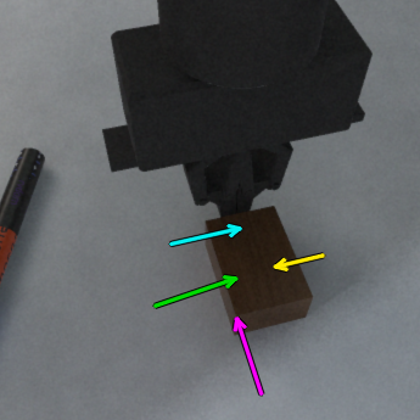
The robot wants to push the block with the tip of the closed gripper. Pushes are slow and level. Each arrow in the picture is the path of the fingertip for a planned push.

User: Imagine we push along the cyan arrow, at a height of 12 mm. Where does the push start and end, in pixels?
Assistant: From (171, 244) to (239, 228)

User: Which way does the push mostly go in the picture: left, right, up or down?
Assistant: right

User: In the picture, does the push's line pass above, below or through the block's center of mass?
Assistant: Above it

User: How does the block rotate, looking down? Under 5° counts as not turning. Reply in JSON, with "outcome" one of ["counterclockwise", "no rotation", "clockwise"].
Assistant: {"outcome": "clockwise"}
